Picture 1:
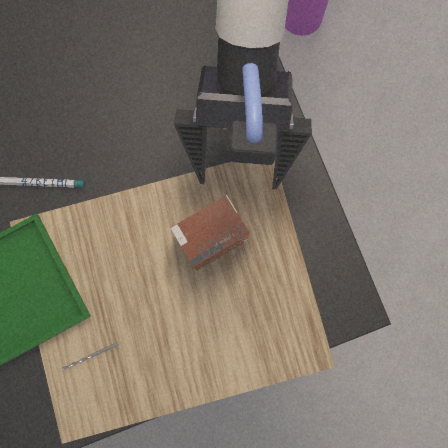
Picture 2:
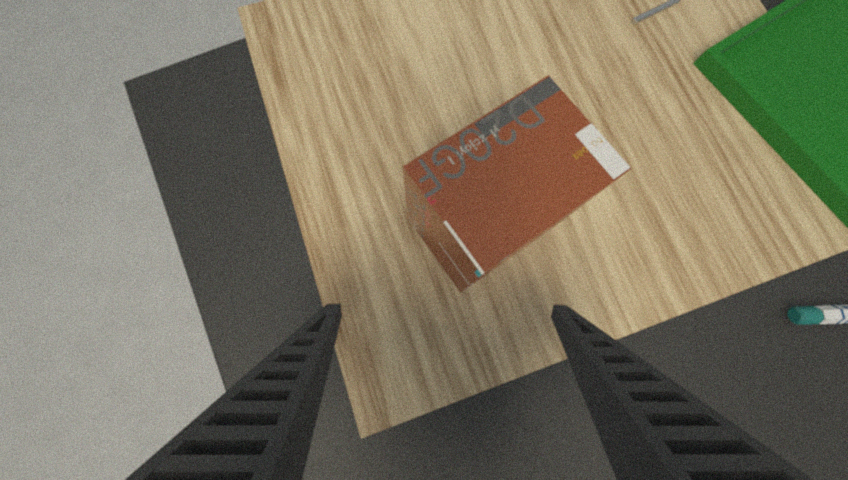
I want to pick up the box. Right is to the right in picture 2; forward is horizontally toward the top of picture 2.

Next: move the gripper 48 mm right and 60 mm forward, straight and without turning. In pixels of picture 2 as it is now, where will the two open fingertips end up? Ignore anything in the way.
[478, 147] and [665, 149]

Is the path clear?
No.
